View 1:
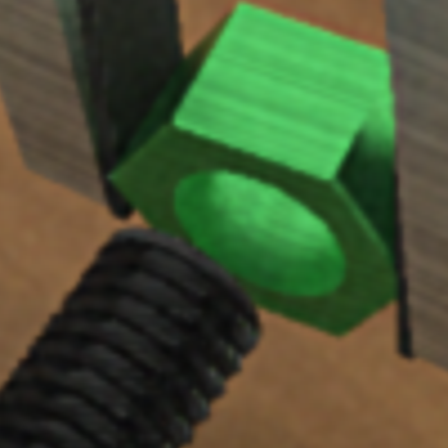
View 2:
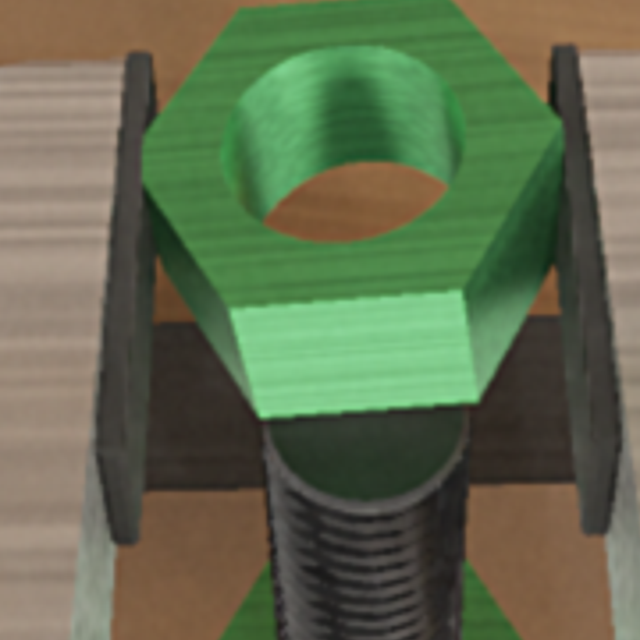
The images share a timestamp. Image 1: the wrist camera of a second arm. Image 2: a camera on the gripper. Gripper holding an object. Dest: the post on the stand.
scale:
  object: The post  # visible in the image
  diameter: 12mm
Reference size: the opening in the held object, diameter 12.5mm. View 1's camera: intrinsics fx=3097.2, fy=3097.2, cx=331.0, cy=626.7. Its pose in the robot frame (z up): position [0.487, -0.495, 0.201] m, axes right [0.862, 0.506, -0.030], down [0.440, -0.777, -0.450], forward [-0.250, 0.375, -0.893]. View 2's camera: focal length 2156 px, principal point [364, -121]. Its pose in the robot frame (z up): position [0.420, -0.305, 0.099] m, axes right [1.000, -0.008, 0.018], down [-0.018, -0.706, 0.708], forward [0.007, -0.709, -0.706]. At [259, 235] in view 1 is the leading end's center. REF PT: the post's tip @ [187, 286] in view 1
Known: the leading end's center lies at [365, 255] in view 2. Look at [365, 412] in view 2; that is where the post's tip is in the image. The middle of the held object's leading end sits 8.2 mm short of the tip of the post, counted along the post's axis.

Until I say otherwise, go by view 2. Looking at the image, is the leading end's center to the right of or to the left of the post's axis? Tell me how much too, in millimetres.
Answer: 0.1 mm right
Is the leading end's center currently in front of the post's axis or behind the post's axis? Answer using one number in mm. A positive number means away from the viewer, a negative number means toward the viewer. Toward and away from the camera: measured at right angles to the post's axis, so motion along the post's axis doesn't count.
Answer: 4.7
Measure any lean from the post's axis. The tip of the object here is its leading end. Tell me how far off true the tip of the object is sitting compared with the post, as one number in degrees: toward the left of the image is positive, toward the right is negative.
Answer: -6°
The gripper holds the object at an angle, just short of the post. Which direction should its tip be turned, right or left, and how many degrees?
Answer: Left, 6 degrees
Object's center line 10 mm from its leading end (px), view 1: [322, 120]
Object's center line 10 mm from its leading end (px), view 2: [343, 142]
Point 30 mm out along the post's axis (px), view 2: [360, 63]
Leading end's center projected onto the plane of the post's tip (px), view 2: [366, 338]
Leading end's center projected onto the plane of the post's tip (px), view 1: [194, 327]
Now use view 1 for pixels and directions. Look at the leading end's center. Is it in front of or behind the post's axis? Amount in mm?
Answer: 4.3 mm behind
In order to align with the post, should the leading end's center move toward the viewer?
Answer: Yes
